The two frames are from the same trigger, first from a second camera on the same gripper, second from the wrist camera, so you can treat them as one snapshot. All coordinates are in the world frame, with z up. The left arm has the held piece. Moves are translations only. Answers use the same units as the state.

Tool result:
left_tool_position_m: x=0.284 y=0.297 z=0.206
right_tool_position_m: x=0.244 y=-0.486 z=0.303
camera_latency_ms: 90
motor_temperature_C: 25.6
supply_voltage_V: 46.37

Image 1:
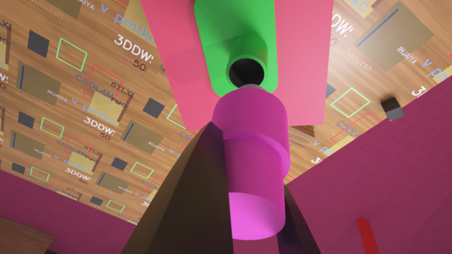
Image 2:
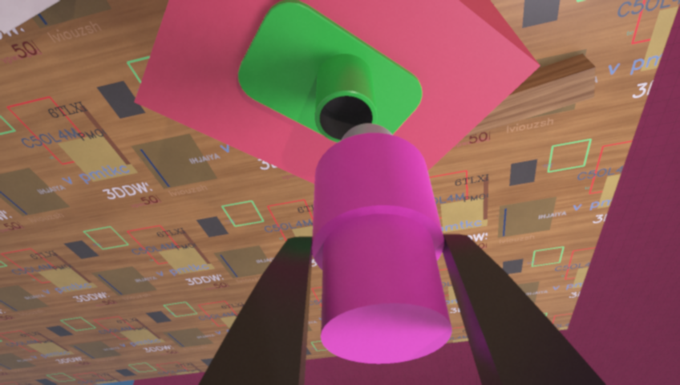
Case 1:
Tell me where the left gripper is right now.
x=0.284 y=0.297 z=0.206

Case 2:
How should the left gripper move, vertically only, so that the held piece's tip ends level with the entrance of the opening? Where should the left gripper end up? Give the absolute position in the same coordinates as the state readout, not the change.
x=0.284 y=0.297 z=0.191
